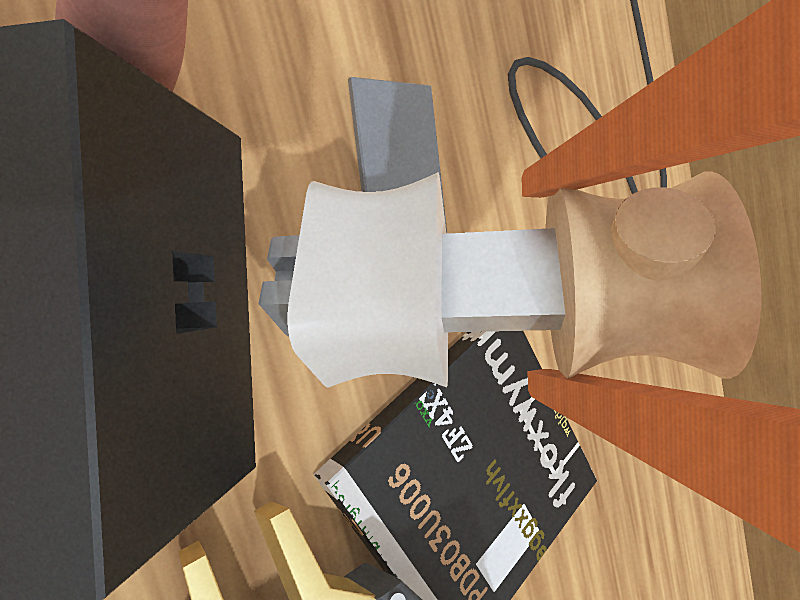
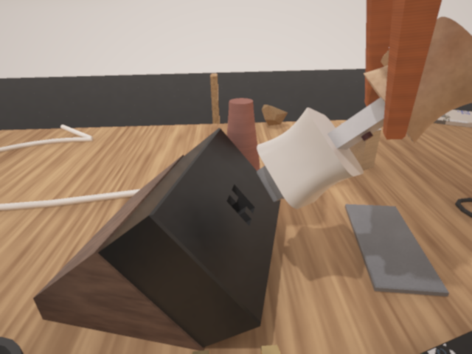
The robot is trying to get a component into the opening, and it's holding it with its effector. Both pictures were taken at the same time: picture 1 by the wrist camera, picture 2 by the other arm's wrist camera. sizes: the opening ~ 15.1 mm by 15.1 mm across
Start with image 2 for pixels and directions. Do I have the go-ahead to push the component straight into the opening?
No. Twist the component 29° counterclockwise, as seen from its rear end. Then slide it straight in.

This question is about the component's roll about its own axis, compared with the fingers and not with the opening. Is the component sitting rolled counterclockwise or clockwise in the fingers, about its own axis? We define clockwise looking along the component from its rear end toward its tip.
clockwise

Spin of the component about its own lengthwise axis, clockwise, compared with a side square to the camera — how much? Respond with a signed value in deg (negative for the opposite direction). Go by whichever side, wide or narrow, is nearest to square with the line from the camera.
9
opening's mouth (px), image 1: x=196, y=292
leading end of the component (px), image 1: x=278, y=288
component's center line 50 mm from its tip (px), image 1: x=547, y=278
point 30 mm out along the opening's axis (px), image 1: x=345, y=286
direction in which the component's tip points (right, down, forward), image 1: [-0.99, 0.03, 0.16]
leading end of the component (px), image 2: x=271, y=185
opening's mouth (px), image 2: x=241, y=204
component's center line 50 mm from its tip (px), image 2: x=383, y=111
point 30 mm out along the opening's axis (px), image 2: x=297, y=169
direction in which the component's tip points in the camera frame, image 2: [-0.72, 0.52, 0.45]
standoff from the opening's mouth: 17 mm
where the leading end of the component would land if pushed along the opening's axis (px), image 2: x=241, y=204
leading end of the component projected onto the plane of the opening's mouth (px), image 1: x=196, y=291

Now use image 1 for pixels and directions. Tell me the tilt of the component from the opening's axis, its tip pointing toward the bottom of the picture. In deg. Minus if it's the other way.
0

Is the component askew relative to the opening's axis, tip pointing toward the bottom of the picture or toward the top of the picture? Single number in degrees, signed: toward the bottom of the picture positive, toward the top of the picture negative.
0
